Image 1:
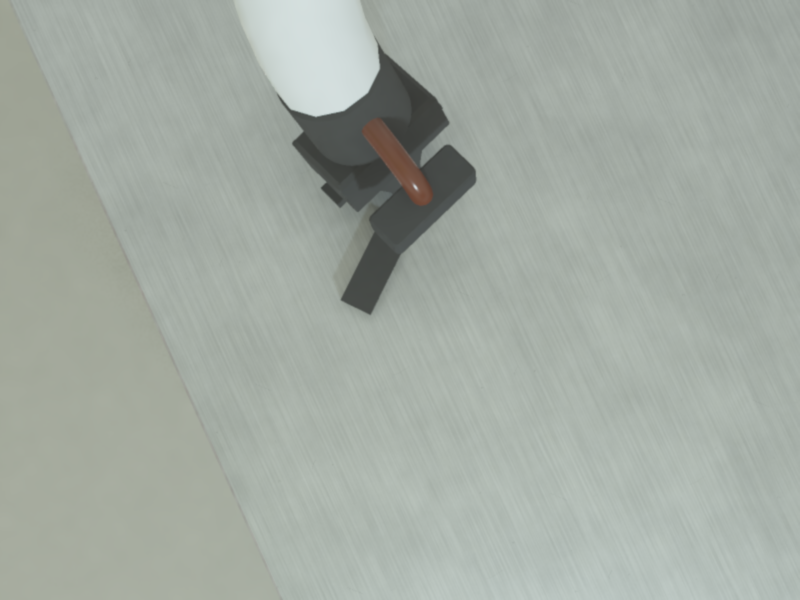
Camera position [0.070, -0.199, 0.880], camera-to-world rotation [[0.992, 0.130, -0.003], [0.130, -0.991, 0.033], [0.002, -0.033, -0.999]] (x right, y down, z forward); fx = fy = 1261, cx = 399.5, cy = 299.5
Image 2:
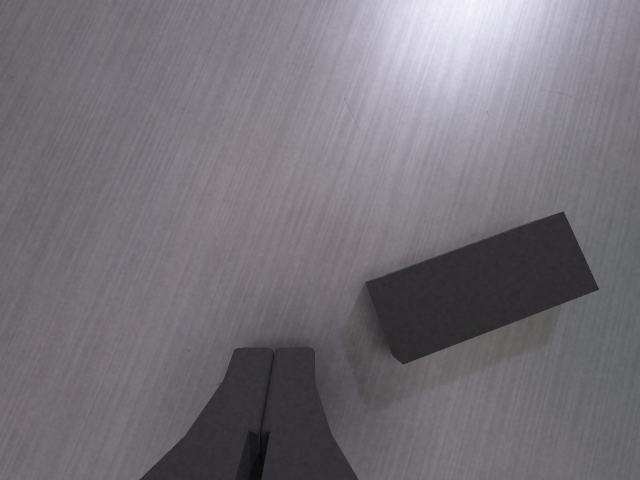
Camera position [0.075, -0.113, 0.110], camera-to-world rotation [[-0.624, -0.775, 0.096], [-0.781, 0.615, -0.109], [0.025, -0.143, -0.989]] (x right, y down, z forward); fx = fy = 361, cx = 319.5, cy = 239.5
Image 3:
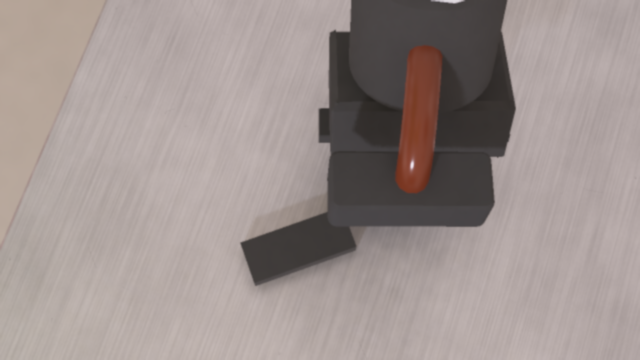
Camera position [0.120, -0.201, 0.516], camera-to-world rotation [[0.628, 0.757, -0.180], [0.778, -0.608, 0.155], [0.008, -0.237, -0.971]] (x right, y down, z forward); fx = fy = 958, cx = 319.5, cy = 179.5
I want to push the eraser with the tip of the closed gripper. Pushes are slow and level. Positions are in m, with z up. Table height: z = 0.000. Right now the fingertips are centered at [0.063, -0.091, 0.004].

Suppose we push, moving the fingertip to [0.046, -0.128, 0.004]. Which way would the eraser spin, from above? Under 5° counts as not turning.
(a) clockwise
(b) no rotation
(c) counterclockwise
c

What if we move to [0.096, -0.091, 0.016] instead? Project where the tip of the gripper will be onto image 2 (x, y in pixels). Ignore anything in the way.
[192, 283]
